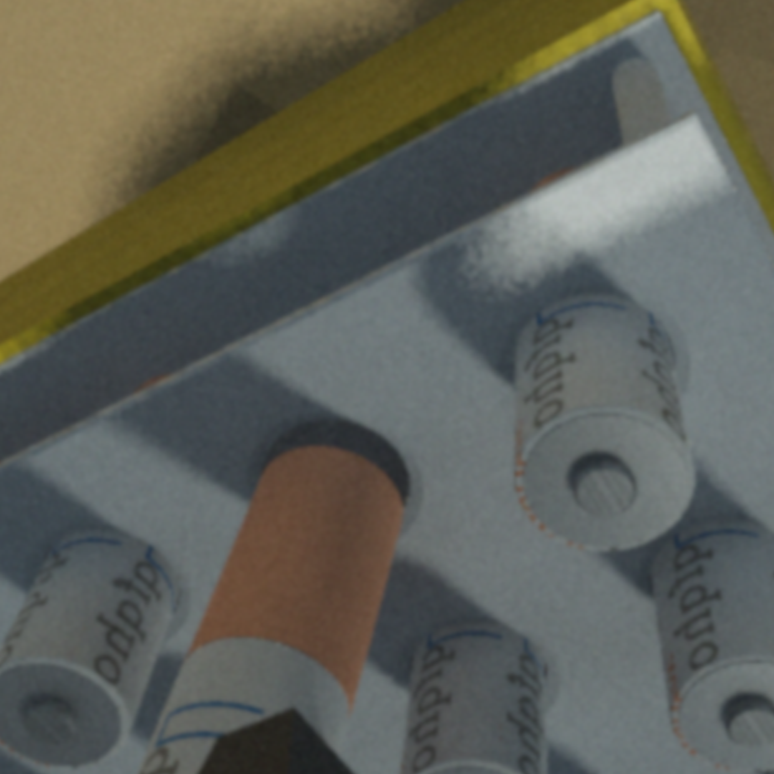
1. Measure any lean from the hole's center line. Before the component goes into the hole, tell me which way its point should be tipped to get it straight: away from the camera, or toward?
Away
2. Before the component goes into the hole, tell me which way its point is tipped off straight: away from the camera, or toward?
Toward
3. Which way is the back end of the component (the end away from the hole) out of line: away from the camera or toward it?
Away from the camera
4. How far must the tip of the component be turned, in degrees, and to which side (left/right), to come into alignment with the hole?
4 degrees, left
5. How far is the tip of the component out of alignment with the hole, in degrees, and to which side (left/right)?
4 degrees, right
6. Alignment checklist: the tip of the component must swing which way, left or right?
left
